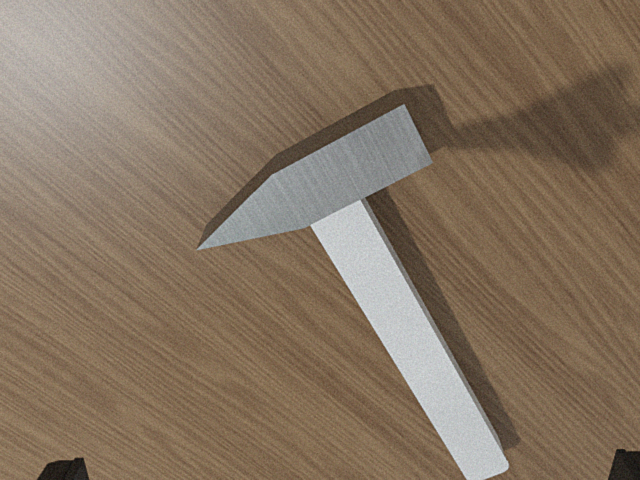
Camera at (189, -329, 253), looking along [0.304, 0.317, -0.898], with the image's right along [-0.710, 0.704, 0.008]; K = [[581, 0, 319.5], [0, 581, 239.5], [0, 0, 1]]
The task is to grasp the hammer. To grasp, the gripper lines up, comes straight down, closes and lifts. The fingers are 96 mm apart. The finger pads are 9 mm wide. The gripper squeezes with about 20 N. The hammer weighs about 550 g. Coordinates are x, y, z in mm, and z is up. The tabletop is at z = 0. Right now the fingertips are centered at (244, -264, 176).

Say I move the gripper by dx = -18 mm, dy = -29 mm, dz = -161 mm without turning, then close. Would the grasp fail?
Yes

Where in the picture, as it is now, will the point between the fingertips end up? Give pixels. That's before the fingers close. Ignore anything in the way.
(310, 97)
